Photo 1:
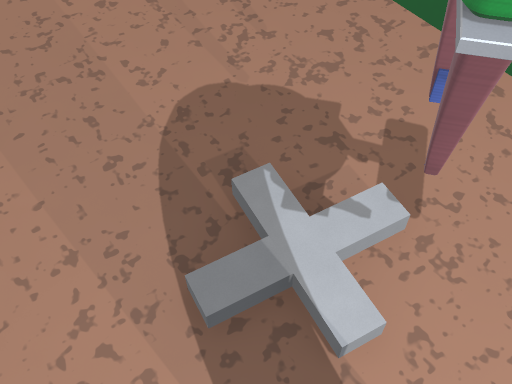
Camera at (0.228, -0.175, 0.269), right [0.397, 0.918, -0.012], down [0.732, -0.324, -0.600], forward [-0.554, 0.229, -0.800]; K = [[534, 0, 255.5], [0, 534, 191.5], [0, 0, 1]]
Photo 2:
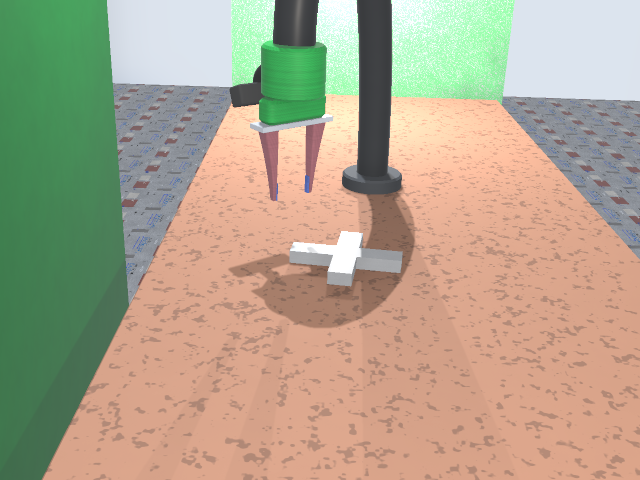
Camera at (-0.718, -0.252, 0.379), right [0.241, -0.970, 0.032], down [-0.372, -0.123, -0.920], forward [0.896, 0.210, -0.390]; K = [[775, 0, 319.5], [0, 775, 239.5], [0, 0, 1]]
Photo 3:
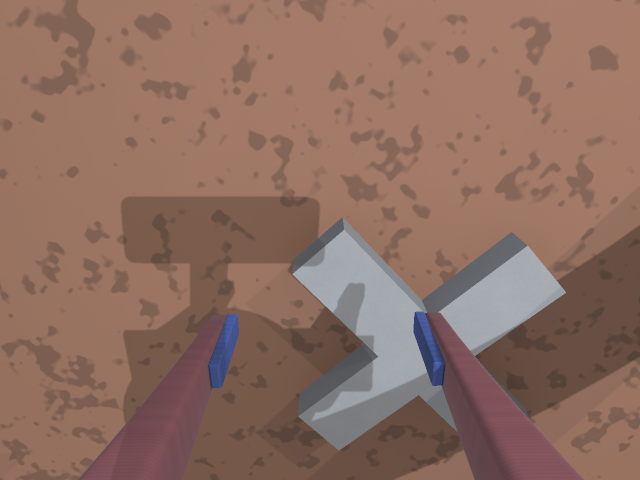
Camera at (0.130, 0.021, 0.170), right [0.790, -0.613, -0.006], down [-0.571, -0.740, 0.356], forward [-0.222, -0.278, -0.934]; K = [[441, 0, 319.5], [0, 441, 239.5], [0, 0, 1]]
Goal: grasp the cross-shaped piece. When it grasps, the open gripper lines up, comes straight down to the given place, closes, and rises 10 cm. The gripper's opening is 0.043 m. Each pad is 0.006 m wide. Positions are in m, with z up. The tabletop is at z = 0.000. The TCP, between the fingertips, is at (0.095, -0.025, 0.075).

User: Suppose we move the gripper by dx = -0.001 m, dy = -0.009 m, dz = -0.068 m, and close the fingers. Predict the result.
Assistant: A finger catches its edge, and pushes it aside.

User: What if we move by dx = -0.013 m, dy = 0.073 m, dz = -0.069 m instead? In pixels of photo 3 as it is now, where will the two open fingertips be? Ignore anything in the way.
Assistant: (108, 95) and (230, 93)

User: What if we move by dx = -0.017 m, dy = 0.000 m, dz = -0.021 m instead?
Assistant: (209, 315) and (353, 314)

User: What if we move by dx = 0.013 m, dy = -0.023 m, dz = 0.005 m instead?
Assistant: (337, 370) and (513, 368)

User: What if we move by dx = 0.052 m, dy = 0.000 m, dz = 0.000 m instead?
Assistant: (417, 197) and (613, 194)

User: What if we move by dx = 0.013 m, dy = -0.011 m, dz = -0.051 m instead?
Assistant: (312, 248) and (434, 246)

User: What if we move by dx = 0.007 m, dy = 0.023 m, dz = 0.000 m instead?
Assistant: (195, 237) and (384, 234)
